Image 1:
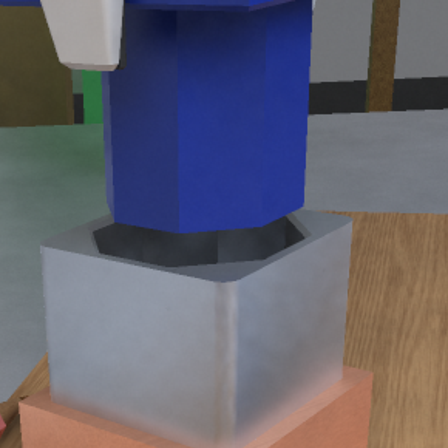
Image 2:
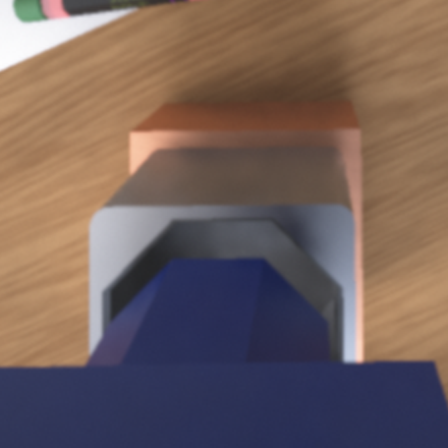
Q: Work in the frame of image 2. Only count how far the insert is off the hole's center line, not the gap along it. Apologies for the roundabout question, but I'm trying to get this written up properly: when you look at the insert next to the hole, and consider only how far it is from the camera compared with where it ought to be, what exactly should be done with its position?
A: Move it closer to the camera
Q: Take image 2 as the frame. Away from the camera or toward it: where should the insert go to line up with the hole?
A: Toward it
